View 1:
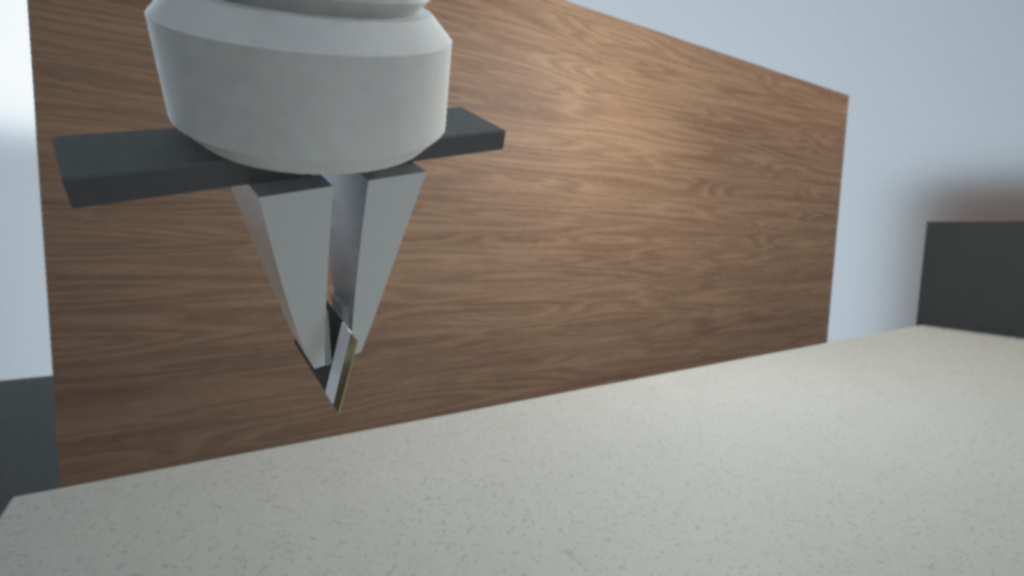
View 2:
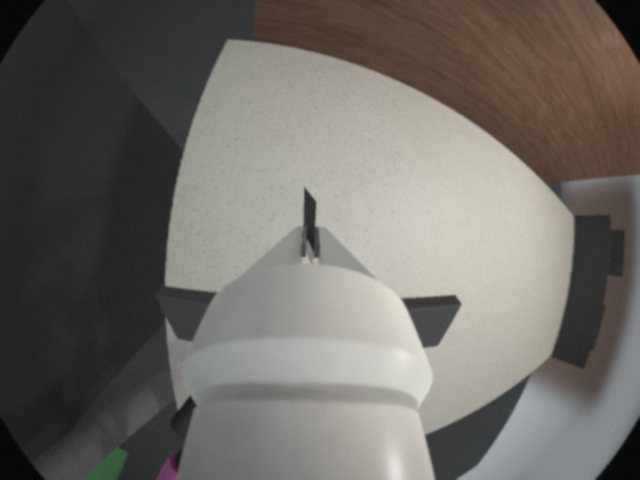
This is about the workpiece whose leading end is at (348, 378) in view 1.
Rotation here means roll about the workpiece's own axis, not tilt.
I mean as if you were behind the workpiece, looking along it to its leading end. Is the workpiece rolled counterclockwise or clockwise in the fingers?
counterclockwise
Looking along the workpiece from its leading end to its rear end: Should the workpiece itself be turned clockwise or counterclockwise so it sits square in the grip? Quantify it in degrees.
14.0 degrees counterclockwise
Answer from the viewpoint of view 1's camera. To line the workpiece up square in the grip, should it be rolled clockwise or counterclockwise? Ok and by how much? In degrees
14.0 degrees counterclockwise
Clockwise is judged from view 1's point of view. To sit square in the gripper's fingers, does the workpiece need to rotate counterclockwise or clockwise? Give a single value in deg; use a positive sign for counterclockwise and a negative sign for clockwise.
14.0
